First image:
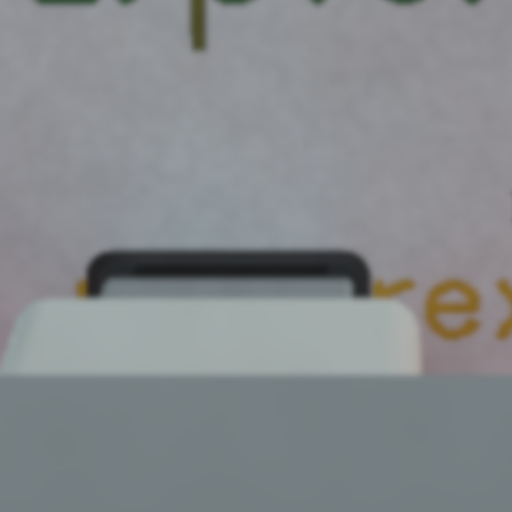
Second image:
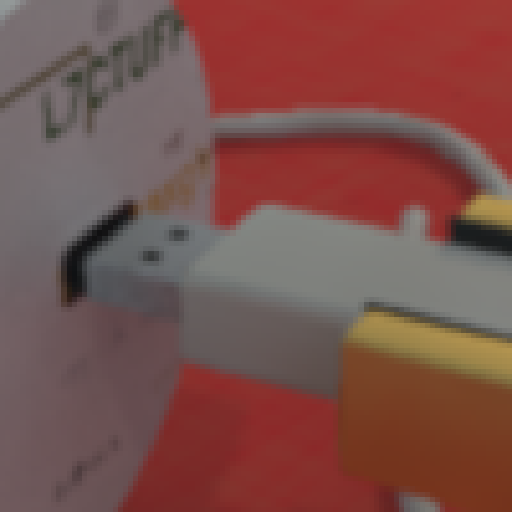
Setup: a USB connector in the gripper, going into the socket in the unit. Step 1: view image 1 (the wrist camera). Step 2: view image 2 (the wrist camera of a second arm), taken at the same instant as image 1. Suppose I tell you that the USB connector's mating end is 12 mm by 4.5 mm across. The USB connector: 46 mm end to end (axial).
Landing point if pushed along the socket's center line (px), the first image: (230, 312)
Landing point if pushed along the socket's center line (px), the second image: (99, 250)
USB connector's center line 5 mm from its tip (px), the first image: (224, 352)
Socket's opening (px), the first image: (228, 314)
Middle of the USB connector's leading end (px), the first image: (228, 322)
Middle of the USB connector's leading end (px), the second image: (114, 254)
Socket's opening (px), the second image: (99, 251)
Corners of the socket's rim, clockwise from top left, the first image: (99, 264), (356, 264), (356, 363), (102, 363)
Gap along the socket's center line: 2 mm

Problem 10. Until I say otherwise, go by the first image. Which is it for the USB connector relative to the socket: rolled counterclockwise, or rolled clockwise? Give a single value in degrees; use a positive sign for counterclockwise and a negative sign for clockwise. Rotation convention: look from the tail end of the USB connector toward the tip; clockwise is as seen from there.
0
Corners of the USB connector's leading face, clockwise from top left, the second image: (83, 258), (144, 209), (145, 249), (84, 300)
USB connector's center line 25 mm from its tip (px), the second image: (346, 309)
